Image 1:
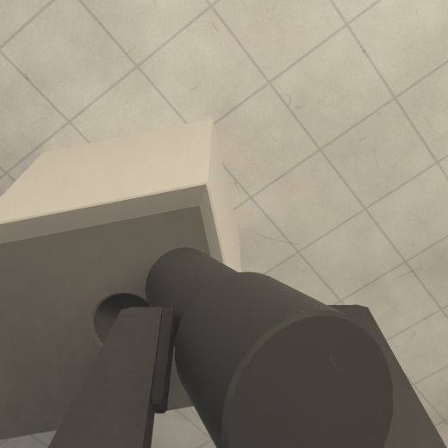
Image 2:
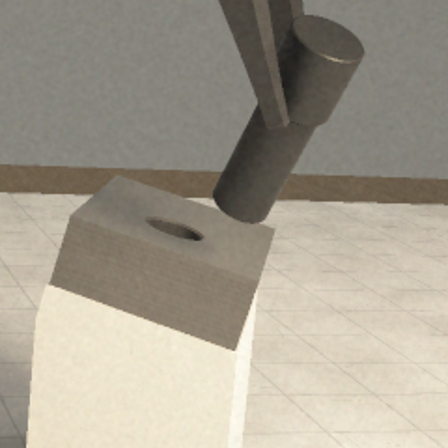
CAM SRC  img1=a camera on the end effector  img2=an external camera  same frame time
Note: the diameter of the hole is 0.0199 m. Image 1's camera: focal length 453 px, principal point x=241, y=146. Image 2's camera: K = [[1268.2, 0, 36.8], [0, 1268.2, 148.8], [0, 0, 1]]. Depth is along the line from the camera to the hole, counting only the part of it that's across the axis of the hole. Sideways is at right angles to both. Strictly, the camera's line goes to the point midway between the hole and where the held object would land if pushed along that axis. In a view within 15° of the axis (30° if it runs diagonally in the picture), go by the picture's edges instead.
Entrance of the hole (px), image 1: x=124, y=325
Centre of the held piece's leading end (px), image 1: x=183, y=285
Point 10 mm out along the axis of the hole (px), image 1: x=115, y=344
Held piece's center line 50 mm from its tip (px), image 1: x=261, y=359
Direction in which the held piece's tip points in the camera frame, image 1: [-0.35, 0.06, 0.93]
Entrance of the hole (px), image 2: x=174, y=228
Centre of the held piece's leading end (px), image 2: x=240, y=202
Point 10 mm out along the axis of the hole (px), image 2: x=183, y=201
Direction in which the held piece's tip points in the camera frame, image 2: [-0.29, 0.75, 0.59]
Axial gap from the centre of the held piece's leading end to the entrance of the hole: 21 mm
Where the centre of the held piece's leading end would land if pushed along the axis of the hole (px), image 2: x=220, y=263
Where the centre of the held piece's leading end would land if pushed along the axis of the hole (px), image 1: x=192, y=251

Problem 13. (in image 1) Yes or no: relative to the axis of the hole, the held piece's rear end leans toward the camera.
Yes

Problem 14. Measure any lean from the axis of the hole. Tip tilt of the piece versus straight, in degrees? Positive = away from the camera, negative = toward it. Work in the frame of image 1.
+20°

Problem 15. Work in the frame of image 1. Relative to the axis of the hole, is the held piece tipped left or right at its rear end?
Right

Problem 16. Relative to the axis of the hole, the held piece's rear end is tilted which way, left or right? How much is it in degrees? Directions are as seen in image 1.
Right, 15 degrees

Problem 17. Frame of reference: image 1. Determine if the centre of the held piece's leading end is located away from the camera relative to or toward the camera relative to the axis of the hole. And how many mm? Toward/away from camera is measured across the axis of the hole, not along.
Toward, 30 mm

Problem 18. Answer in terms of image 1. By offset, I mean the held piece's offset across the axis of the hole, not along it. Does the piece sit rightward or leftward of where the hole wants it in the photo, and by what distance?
Rightward, 11 mm

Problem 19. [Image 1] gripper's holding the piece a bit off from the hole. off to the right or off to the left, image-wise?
to the right
